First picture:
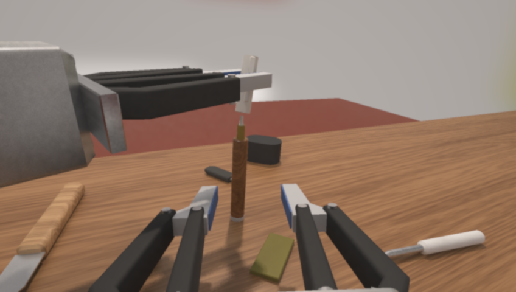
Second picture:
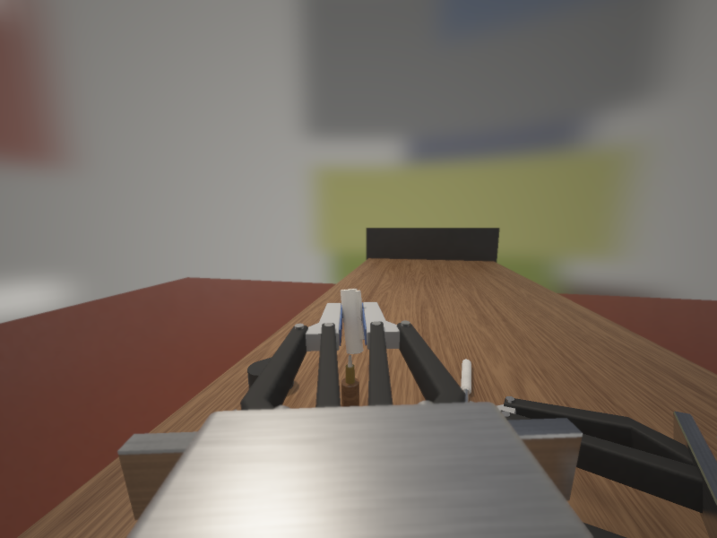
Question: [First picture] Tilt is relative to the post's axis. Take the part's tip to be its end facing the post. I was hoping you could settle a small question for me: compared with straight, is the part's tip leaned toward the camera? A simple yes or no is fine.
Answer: Yes
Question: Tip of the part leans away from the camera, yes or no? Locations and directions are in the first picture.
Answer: No
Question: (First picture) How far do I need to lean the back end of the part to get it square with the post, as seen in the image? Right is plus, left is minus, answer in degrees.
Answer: -6°
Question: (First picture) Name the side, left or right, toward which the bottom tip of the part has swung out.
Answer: left
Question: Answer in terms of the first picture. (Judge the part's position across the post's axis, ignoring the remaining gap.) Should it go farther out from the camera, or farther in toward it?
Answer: Farther out from the camera, 4 mm.
